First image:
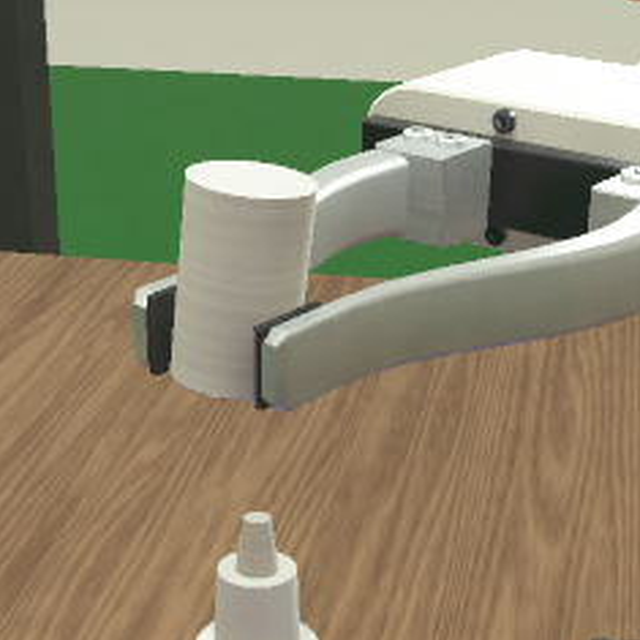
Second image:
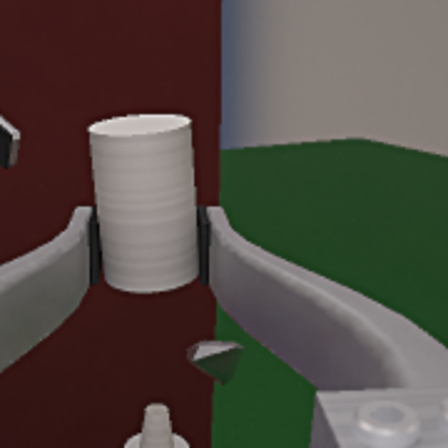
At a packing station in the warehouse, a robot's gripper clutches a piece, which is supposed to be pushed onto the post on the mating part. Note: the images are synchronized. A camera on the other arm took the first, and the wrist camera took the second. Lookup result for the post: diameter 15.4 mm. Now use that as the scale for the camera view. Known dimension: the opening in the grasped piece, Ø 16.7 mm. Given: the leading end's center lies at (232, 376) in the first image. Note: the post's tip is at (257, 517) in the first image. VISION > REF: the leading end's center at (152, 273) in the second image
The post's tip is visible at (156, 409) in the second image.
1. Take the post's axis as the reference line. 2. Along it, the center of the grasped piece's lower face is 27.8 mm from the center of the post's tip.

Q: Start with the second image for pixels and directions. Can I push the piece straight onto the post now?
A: Not yet. Tilt the piece's back end 4° to the right and 4° further from the camera, pivoting on its leading end. Shift the piece 1.1 mm to the right and 7.4 mm nearer to the camera. Then push it straight on.
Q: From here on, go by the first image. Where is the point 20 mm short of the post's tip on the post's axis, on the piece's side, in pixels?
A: (257, 407)
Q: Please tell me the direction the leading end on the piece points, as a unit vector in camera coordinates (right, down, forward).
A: [-0.11, 0.86, 0.51]
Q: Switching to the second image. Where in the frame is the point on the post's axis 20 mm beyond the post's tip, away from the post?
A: (157, 322)
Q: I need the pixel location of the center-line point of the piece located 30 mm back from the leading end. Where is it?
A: (139, 129)
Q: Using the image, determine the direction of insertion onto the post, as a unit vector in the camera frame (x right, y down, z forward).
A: [0.00, 0.97, 0.23]
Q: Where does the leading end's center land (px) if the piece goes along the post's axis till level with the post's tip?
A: (151, 392)
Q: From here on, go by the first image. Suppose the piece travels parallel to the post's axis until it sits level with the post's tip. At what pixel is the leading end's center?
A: (233, 534)
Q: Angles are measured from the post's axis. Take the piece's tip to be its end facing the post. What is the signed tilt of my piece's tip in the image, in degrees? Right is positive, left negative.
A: -6°
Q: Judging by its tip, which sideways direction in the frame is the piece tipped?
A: Left
